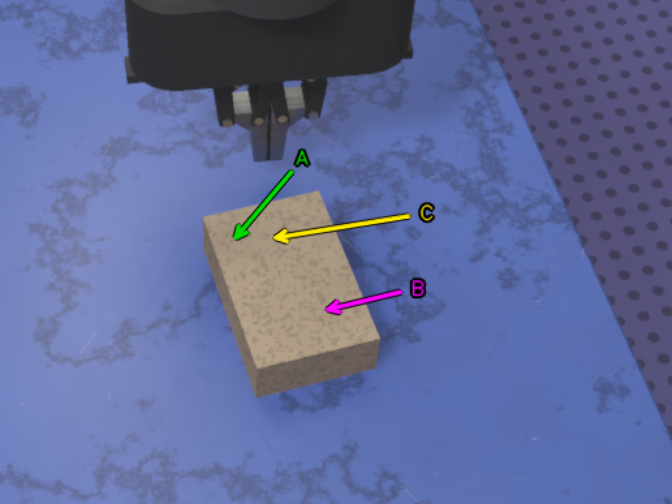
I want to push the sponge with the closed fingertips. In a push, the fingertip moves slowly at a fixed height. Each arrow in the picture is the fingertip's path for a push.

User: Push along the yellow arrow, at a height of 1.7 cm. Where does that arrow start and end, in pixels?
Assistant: From (408, 216) to (275, 237)

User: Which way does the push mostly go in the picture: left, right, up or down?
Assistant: left

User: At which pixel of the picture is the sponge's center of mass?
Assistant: (288, 291)

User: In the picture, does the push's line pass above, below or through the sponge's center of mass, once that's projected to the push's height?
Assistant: Above it

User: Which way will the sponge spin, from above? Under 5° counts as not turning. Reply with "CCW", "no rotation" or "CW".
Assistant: CCW
